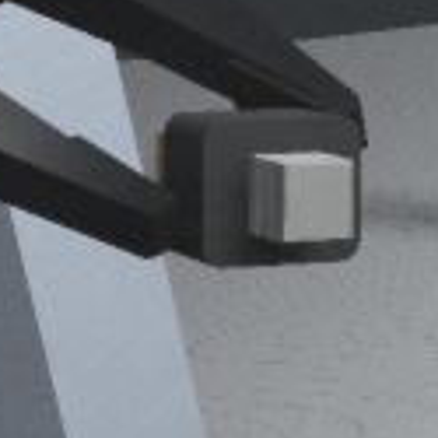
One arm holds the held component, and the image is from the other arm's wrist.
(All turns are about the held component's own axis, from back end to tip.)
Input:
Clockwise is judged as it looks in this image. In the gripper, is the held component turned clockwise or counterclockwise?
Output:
clockwise

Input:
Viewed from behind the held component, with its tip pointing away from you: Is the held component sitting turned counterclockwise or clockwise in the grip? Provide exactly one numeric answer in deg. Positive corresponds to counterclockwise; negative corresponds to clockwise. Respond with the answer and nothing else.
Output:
+21.5

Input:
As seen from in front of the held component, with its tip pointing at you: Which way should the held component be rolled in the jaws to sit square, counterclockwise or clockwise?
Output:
counterclockwise

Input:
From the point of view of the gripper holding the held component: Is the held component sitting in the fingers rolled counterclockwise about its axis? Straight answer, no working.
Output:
yes
